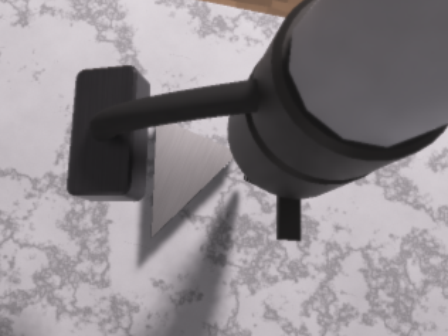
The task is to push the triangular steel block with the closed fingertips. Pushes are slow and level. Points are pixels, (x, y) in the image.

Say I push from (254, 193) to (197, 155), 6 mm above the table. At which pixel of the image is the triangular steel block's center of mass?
(181, 170)

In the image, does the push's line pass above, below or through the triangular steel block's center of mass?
Above it

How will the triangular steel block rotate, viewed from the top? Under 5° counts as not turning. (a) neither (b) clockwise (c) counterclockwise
c
